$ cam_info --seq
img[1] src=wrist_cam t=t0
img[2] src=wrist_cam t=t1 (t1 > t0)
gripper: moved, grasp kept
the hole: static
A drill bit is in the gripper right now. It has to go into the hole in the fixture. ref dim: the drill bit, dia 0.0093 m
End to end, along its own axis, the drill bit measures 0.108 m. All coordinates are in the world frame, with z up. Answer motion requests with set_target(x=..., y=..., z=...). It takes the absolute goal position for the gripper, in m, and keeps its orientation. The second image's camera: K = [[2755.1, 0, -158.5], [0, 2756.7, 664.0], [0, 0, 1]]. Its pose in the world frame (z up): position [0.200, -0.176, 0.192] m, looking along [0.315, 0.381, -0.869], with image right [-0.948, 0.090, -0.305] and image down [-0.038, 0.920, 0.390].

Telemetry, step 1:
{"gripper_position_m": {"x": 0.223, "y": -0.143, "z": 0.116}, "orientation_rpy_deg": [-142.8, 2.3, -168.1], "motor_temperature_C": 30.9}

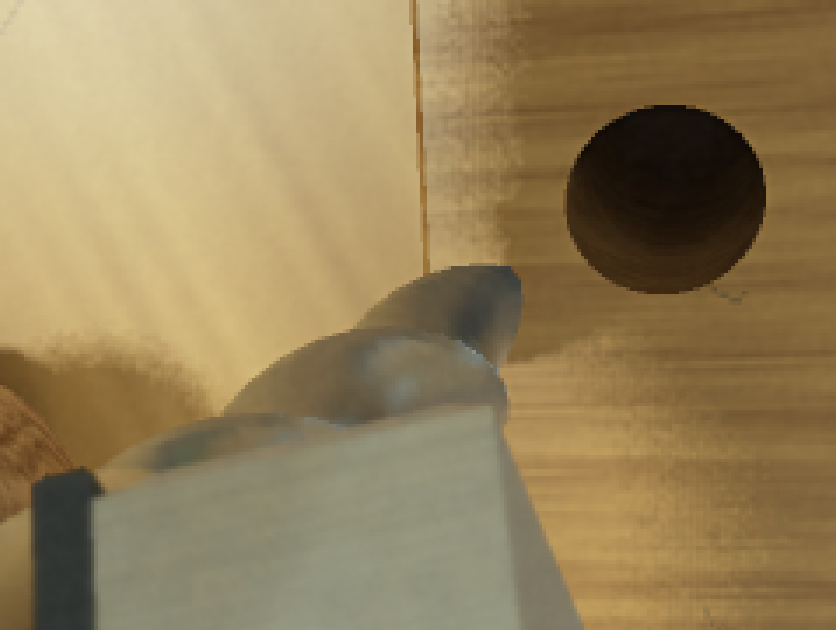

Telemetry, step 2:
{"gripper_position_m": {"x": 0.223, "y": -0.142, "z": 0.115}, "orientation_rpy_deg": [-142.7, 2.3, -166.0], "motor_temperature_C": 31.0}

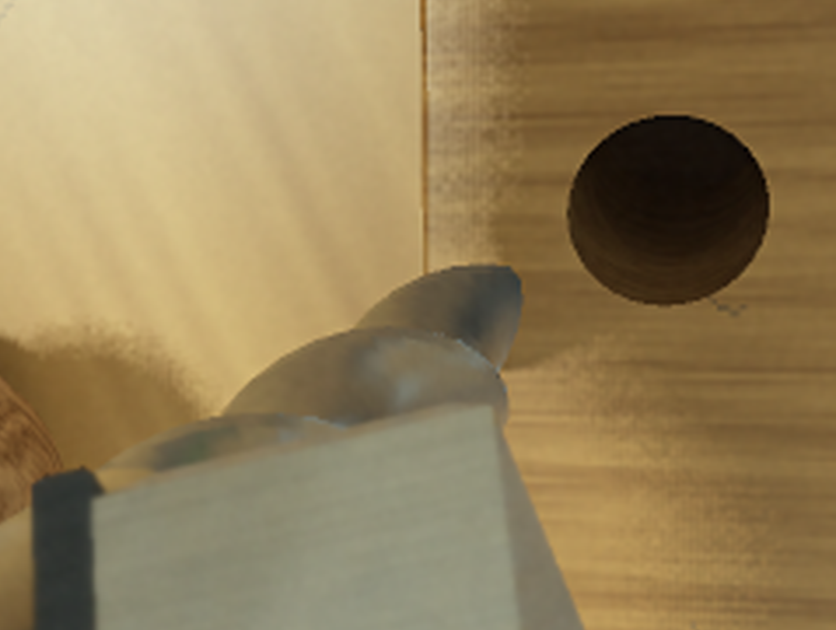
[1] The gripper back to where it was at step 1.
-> set_target(x=0.223, y=-0.143, z=0.116)
